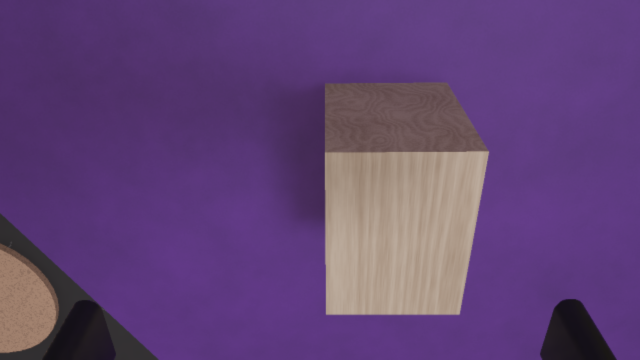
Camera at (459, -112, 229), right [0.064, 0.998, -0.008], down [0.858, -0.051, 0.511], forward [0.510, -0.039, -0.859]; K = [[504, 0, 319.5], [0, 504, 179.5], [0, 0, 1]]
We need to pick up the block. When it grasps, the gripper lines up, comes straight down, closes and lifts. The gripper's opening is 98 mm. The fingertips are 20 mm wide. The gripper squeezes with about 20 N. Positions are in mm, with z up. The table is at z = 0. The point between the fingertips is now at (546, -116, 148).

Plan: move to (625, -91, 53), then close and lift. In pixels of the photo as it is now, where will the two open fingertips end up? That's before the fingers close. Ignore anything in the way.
(284, 290) and (495, 289)

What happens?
It's held firmly, and lifts cleanly.
